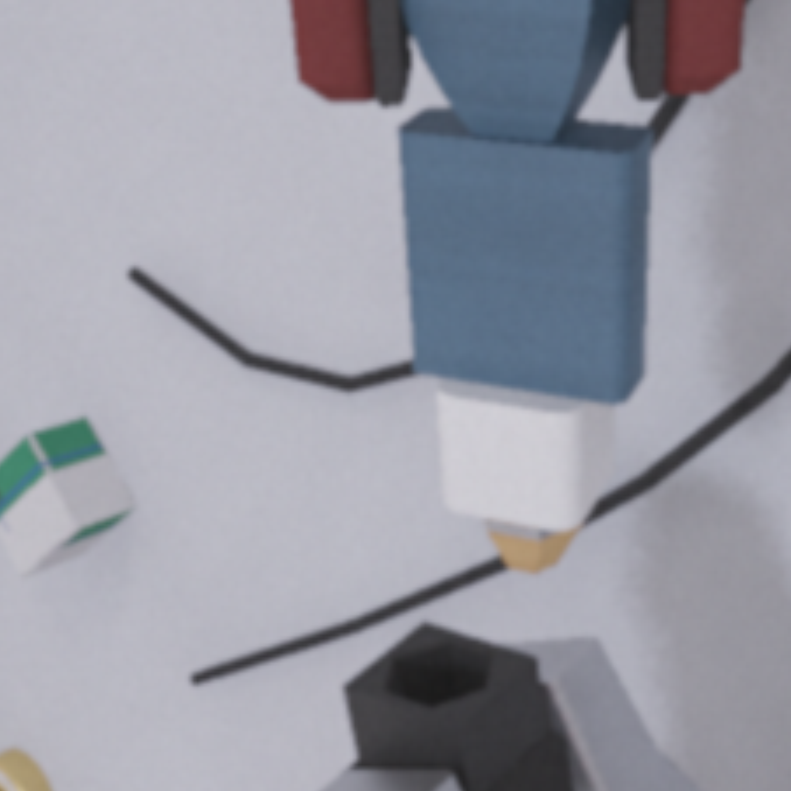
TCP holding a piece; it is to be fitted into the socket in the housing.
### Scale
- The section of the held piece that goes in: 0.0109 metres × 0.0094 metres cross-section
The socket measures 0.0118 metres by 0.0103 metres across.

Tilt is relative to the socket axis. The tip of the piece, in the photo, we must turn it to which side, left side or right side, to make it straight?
right

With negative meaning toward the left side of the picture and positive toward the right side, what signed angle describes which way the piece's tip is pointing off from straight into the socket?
-5°

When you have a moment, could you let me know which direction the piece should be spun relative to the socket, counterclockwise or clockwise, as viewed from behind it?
Clockwise

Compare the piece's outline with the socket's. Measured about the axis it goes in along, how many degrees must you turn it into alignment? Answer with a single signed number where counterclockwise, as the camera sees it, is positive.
-14 degrees

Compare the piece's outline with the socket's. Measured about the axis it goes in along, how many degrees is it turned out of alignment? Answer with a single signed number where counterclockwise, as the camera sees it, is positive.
+14 degrees

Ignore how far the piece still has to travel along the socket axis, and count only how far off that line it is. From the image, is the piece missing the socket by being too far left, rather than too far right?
No

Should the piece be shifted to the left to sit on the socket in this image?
Yes

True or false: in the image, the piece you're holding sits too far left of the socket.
False

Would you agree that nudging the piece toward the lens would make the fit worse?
No

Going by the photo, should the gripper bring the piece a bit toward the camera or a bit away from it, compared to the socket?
A bit toward the camera, 1.7 mm.

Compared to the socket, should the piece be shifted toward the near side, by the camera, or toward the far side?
Toward the near side, 1.7 mm.

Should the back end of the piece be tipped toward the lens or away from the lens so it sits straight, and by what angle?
Away from the lens, 4°

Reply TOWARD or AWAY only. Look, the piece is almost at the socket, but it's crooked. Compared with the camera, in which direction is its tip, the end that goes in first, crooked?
AWAY
